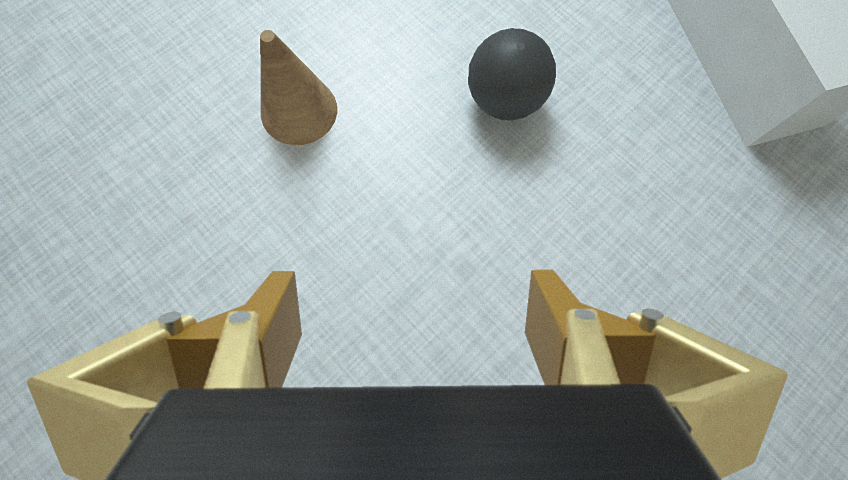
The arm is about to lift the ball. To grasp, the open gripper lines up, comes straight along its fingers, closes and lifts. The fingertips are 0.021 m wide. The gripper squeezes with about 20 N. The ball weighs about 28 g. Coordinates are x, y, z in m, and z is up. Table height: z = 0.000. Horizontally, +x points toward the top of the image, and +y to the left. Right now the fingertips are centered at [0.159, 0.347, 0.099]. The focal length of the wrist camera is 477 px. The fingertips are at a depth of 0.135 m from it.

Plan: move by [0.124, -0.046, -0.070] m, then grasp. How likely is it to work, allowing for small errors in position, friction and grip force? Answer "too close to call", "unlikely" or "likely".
too close to call

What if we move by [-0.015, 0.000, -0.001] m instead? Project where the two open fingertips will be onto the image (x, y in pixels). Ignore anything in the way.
[294, 359] and [530, 357]

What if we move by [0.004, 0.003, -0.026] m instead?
[309, 303] and [502, 302]

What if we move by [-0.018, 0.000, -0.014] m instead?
[304, 370] and [521, 368]

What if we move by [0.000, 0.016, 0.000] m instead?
[242, 304] and [473, 302]
